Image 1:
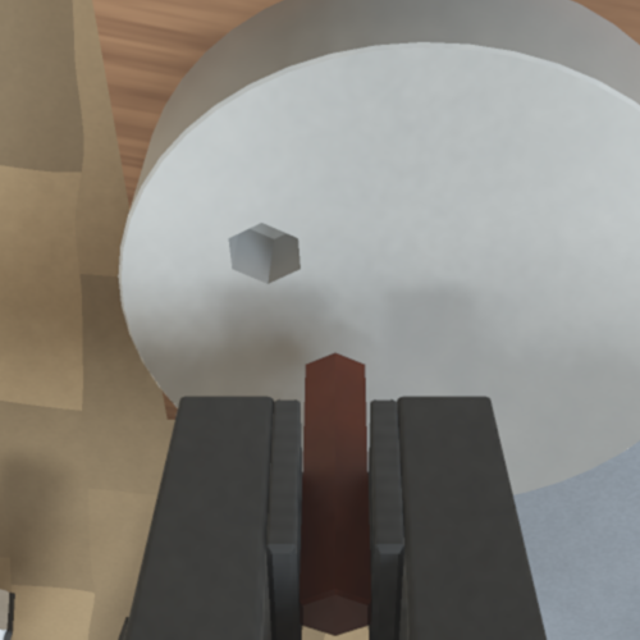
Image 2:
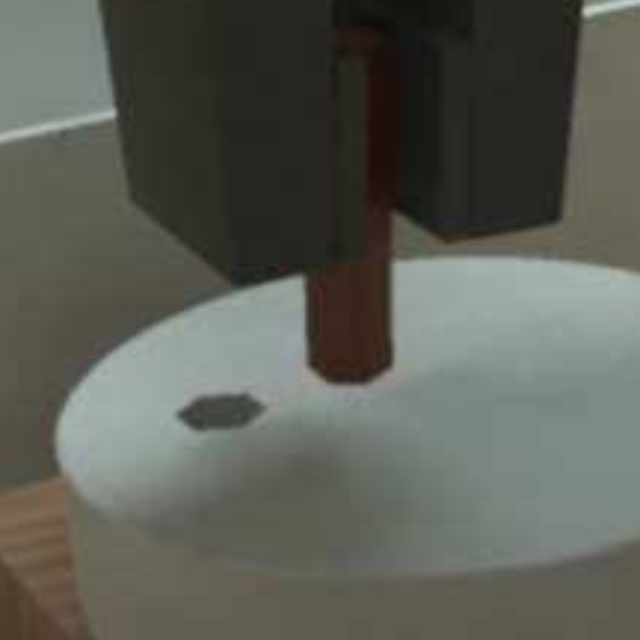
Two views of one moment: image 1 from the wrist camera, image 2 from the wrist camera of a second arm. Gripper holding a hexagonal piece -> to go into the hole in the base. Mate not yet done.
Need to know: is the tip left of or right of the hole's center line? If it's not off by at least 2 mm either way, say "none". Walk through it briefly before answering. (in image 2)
Tip at [350, 370], hole at [221, 411]
Gap along the axis ≈ 5.8 mm
Pushed straight in, it lands at [355, 434]
Its miss has a component of 131.6 px right
Scale that way ≈ 11.96 px/mm
Offset = 131.6 / 11.96 = 11.0 mm
Answer: right

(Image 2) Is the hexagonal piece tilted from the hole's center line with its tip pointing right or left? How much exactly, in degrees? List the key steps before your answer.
Tip at [350, 370]
20 mm back along its center line: [345, 131]
If it were straight, that would be at [329, 131]
The difference has a component of 15.3 px right
At about 13.11 px/mm, that's 15.3 / 13.11 = 1.2 mm
Its back end leans asin(1.2 / 20) = 3° that way, so its tip points left
Answer: left, 3 degrees

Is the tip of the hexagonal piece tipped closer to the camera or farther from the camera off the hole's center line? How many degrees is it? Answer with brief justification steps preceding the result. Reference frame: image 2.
If it were straight, the hexagonal piece would be seen about 66° from end-on
It's seen about 65° from end-on
Its back end leans 66 - 65 = 1° closer to the camera, so its tip points farther from the camera
Answer: farther, 1 degree

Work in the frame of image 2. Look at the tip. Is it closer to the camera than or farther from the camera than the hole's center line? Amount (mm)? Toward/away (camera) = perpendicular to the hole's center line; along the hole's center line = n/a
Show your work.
Image 2: tip at [350, 370], hole at [221, 411]
Image 1: tip at [335, 373], hole at [264, 253]
Let g be the gap along the axis, d the offset away from image 2's camera, and s the offset to the right in image 2
s ≈ 11.0 mm
In image 2 it looks 2.1 mm out along the axis: 0.91 g + 0.42 d - 0.01 s = 2.1
In image 1 it looks 11.1 mm out along the axis: 0.65 g - 0.73 d + 0.19 s = 11.1
Solving: g = 5.8 mm, d = -7.2 mm
Answer: closer, 7.2 mm

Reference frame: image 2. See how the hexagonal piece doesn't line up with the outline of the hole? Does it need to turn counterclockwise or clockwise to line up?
counterclockwise

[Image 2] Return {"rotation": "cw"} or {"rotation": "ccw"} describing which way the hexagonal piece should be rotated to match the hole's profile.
{"rotation": "ccw"}
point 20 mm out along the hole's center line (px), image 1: [243, 401]
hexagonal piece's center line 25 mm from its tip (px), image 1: [335, 593]
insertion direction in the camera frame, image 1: [0.05, -0.58, 0.81]
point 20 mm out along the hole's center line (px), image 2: [194, 187]
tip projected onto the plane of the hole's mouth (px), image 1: [337, 334]

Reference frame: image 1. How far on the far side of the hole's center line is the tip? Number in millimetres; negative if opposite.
+10.1

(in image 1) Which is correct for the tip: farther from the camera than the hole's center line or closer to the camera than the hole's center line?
farther

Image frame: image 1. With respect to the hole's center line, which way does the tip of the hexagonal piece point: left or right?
left
